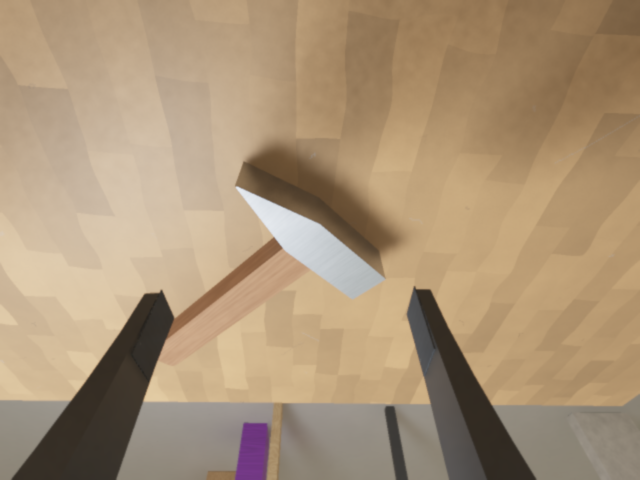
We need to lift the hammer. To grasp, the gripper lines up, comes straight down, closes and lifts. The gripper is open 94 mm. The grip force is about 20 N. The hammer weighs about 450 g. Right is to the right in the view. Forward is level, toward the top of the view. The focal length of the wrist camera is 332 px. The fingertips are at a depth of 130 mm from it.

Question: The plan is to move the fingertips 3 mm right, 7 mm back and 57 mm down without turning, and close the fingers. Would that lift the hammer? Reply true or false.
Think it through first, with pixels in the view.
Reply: Open fingertips: [214, 228] and [388, 226]
Their height above the table: 19 mm
Way in: clear.
The fingers overlap it by 7 mm from their tips.
Width at the pads: 42 mm
Once gripped, the pads press on it about 10° from head-on.
Weight: about 450 g
Center of mass: [311, 247], 19 mm horizontally from the middle of where it's gripped
The pads can hold that.
Answer: true
